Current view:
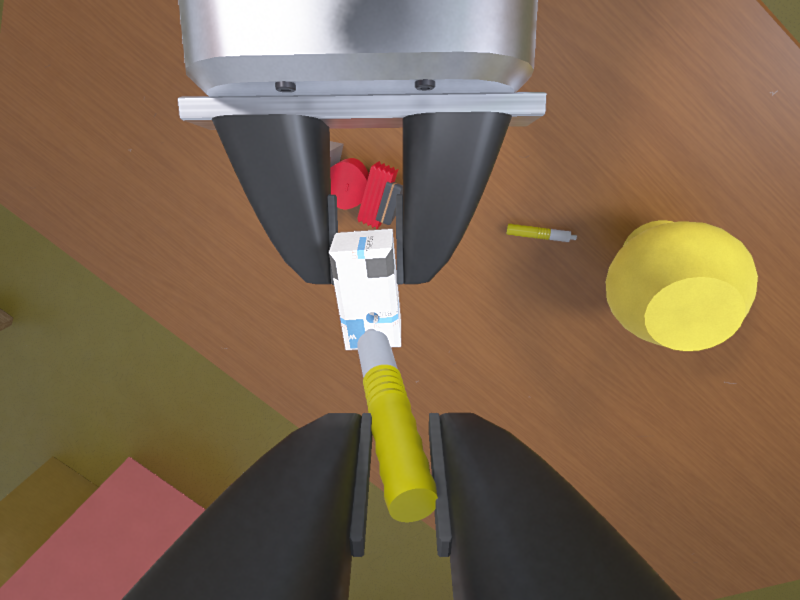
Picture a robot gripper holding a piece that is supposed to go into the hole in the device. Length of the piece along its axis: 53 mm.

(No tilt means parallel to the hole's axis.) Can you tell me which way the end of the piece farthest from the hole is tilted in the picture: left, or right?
Right

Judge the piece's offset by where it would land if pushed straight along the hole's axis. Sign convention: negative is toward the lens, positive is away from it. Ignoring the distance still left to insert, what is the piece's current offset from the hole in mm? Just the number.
-2.9

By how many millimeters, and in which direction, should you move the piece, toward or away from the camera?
2.9 mm away from the camera

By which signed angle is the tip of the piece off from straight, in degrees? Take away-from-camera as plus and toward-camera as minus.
+3°
